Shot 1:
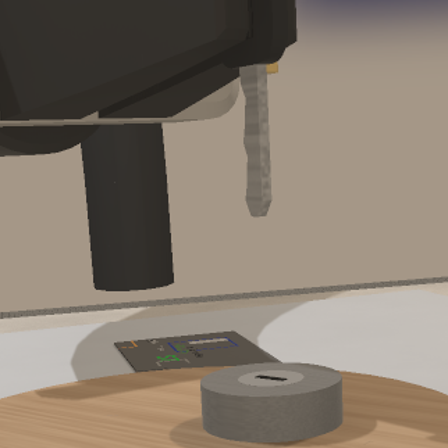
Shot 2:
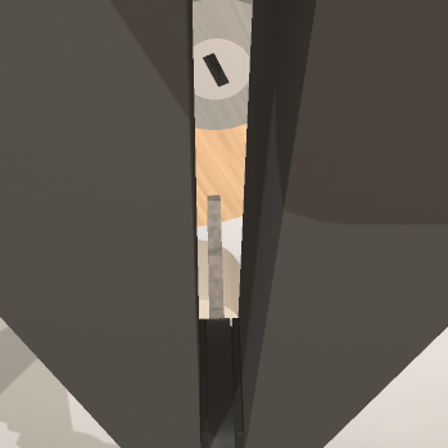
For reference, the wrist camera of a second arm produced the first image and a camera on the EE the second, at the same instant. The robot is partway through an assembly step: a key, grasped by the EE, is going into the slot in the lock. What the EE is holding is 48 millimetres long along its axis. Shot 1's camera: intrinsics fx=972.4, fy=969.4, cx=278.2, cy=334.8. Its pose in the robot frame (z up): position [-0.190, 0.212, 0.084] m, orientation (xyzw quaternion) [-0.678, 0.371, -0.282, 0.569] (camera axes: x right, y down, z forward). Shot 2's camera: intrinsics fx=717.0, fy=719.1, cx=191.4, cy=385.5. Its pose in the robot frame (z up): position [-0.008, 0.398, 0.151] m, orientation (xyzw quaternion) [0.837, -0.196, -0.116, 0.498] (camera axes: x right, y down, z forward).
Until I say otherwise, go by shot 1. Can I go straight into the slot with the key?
No. Roll the key 25 deg counterclockwise, as seen from its back end. Shift the key 1.0 mm right. Then slide it straight in.
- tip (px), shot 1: (258, 216)
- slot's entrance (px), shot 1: (271, 378)
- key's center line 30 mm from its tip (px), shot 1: (251, 49)
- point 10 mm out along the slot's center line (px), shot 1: (268, 327)
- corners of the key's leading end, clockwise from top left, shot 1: (251, 216), (260, 215), (266, 216), (256, 216)
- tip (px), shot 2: (213, 199)
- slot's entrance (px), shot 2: (216, 70)
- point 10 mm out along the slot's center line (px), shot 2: (217, 108)
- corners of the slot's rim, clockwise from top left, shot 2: (202, 57), (213, 52), (229, 82), (218, 87)
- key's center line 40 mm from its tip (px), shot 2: (219, 428)
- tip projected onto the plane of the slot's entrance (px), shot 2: (210, 68)
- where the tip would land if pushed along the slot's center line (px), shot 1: (265, 378)
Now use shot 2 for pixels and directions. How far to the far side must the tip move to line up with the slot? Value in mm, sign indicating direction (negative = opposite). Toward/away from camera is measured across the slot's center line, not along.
0.4
